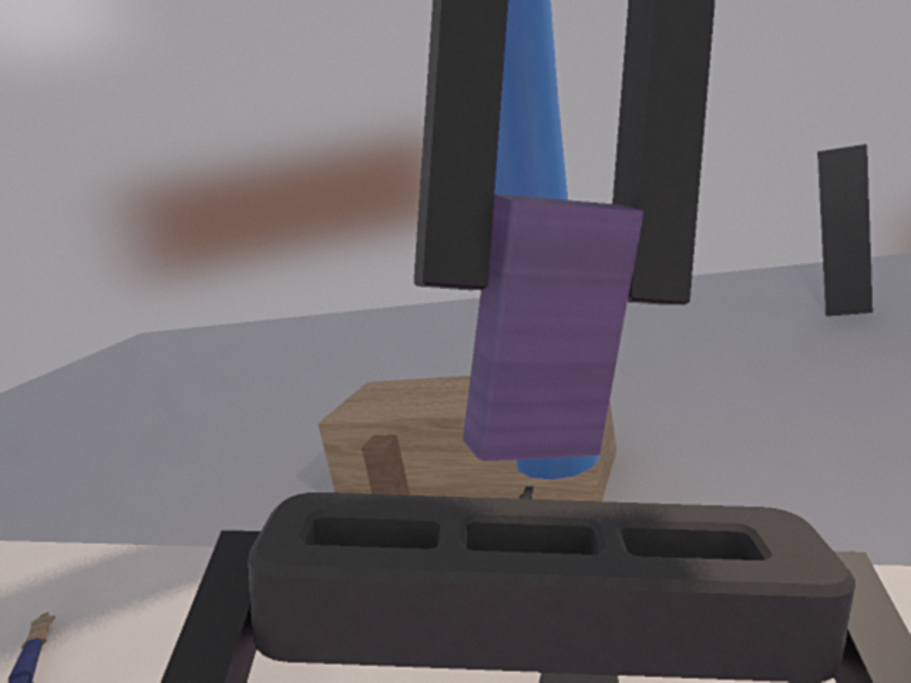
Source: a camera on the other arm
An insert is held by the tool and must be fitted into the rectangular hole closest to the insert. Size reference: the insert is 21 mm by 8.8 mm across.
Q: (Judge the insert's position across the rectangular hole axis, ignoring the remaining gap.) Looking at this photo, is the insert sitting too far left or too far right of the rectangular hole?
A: It's sitting too far left.
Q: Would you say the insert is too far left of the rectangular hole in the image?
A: Yes
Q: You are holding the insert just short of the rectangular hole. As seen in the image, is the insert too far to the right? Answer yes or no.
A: No
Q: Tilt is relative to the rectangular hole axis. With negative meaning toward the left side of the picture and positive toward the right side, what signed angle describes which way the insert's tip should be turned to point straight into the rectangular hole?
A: +5°
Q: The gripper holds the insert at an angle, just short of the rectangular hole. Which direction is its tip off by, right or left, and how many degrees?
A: Left, 5 degrees
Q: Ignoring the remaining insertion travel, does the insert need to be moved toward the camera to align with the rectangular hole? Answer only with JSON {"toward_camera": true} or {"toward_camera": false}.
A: {"toward_camera": false}
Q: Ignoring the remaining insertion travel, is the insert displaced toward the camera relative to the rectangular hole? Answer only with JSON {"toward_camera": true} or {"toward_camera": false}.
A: {"toward_camera": true}
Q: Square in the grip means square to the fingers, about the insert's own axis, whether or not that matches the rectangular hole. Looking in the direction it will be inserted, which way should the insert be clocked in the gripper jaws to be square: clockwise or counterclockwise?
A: Clockwise
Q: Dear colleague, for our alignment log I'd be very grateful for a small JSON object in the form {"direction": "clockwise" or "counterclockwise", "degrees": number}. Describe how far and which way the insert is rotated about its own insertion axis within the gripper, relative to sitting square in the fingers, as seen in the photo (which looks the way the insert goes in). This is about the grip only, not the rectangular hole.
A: {"direction": "counterclockwise", "degrees": 10}
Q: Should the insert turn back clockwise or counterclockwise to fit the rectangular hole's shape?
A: clockwise
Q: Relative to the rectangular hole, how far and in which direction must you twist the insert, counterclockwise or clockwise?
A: Twist it 21° clockwise.
